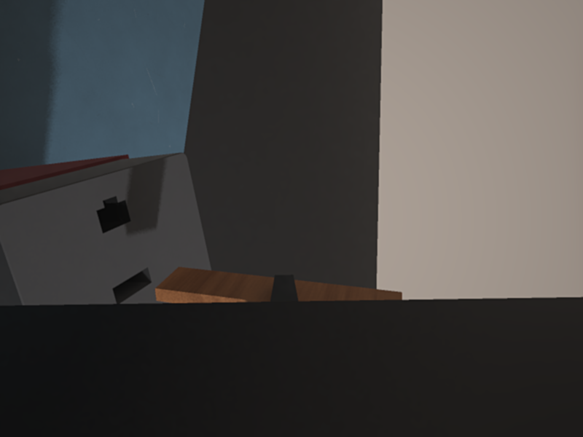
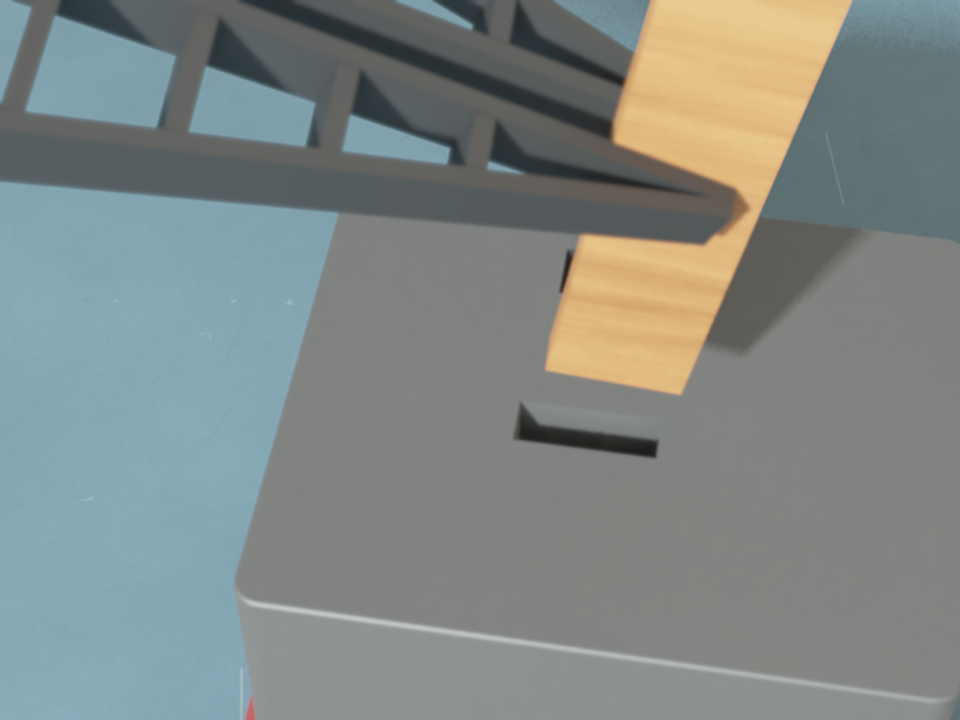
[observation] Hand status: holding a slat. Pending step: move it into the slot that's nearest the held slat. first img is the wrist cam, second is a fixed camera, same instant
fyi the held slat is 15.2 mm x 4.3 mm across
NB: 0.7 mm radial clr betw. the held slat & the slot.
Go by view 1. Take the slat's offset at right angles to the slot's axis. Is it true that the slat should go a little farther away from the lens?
No
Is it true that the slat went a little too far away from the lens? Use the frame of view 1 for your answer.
Yes
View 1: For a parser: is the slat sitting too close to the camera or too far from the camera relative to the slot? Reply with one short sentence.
It is too far from the camera.
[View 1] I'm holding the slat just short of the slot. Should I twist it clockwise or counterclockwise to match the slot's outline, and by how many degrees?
Clockwise, 2 degrees.
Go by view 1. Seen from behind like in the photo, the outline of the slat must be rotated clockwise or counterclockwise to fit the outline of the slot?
clockwise
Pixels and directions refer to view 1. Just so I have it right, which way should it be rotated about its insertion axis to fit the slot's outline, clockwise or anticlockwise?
Clockwise
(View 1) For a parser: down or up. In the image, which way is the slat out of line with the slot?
up
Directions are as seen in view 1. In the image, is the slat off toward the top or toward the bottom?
Top
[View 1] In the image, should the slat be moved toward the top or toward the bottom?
Bottom
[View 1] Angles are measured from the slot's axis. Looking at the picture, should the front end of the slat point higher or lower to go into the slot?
lower
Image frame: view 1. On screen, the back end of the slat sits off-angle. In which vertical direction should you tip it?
Up
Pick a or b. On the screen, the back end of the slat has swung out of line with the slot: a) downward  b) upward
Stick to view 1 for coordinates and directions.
a
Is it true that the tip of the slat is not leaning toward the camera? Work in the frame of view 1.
No
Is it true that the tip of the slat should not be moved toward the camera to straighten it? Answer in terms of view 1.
Yes
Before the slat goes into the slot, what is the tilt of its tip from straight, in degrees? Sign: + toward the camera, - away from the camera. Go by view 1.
+11°
